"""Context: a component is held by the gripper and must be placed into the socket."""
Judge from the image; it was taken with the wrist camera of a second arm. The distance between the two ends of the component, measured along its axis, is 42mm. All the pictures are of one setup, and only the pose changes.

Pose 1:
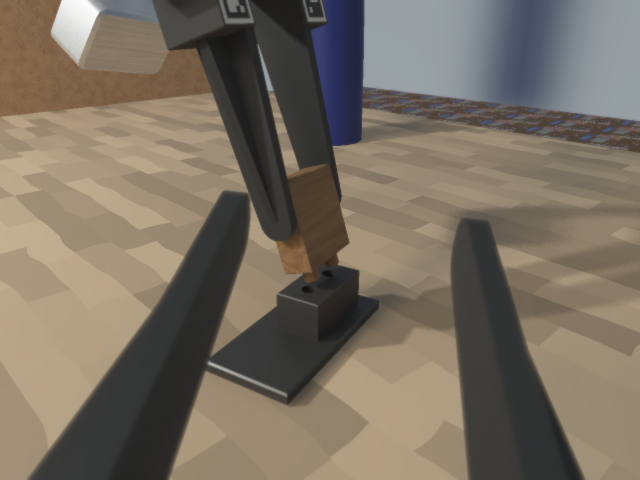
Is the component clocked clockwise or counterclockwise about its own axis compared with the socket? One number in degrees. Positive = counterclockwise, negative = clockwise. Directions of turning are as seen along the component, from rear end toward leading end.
1

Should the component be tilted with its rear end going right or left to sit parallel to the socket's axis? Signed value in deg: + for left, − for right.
-15

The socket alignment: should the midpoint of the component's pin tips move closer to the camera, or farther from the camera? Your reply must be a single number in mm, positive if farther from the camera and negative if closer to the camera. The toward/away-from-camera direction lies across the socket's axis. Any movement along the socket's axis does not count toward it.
-1.6
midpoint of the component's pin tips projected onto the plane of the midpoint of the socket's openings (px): [322, 279]

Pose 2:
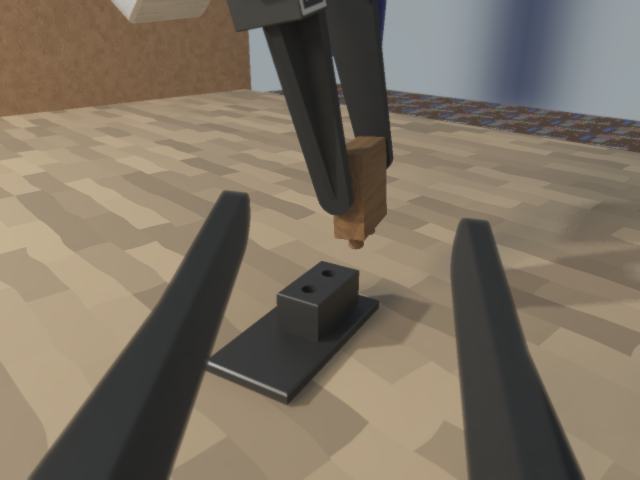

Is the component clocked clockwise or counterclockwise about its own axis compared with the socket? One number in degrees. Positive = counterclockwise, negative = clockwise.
8

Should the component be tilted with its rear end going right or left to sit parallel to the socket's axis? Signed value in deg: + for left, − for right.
-3

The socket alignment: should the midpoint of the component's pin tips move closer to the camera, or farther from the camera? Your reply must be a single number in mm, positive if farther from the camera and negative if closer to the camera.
-18.2
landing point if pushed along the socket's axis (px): [361, 263]

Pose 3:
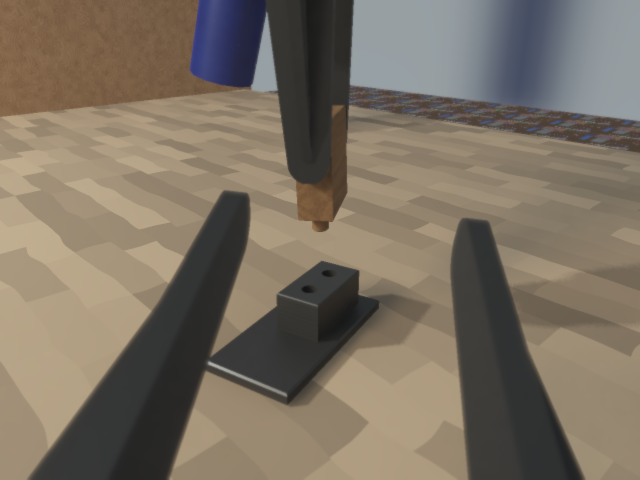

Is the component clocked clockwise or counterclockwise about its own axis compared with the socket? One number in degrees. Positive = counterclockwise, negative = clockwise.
19

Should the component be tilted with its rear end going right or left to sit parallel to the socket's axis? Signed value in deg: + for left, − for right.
-2

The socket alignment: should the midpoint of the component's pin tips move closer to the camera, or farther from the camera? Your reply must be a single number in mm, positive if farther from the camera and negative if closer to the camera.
1.9
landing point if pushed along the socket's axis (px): [324, 283]

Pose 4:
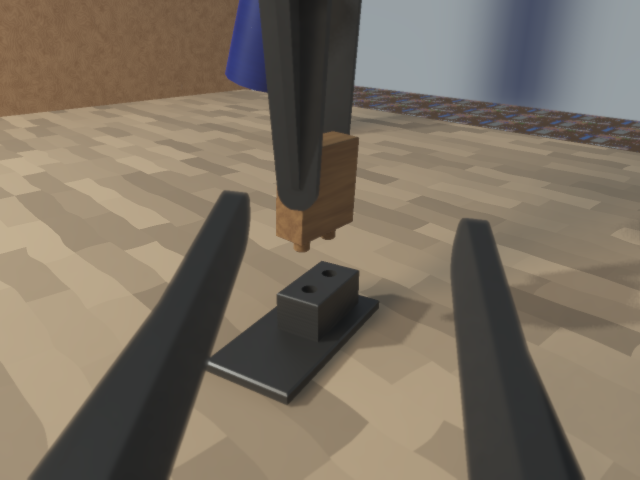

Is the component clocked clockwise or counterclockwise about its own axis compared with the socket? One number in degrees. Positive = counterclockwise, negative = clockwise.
-8

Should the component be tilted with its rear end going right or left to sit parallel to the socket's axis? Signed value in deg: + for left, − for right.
3

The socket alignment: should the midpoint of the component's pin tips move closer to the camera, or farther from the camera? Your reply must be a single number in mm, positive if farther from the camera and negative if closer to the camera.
0.1
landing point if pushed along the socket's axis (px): [315, 281]

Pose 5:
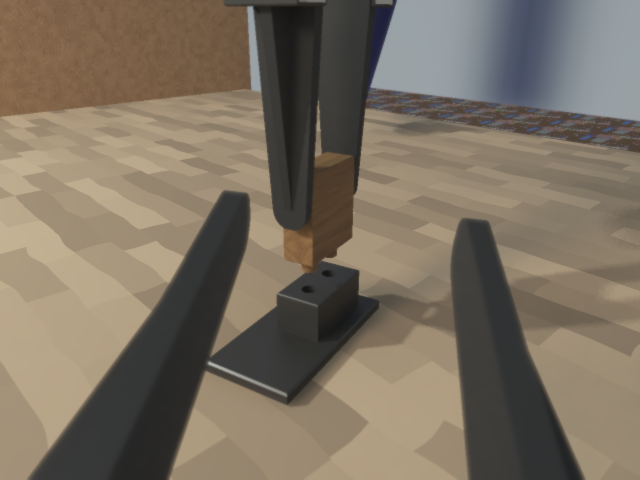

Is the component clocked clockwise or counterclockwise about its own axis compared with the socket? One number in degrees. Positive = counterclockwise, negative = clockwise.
0

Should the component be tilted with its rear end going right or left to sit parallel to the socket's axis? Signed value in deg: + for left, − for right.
0

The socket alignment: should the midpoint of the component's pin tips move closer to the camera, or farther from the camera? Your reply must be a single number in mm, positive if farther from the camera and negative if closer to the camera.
0.0
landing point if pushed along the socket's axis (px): [319, 281]

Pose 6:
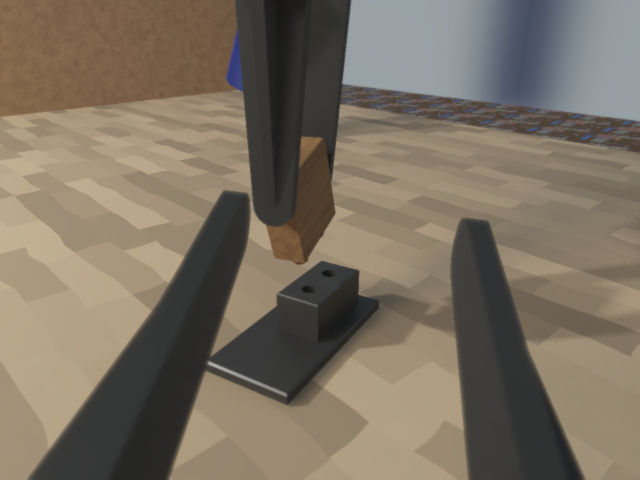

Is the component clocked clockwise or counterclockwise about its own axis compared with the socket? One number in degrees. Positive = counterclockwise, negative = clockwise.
7

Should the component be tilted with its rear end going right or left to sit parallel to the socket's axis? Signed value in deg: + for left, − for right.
-8

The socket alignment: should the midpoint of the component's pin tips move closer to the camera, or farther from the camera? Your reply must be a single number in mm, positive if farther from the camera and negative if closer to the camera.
-2.1
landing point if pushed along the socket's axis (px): [309, 278]

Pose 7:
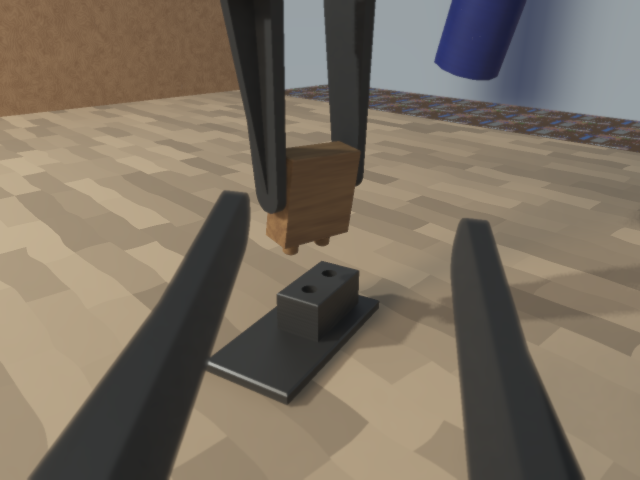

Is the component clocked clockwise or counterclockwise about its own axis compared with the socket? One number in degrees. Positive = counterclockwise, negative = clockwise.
-20

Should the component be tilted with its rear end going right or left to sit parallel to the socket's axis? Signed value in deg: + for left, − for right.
7

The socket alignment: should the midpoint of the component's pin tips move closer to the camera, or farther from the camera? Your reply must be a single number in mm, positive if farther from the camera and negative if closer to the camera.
-3.6
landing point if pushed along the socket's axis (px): [306, 277]

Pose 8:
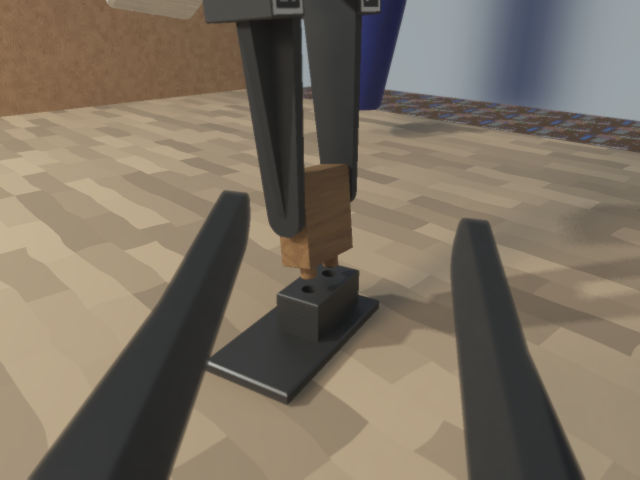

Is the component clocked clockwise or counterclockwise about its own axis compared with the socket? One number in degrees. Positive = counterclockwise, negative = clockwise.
-2

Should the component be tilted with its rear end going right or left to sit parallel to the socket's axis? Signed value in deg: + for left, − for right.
-4

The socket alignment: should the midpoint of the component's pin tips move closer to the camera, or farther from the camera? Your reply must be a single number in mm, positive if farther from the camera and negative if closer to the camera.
2.1
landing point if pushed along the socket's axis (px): [320, 283]
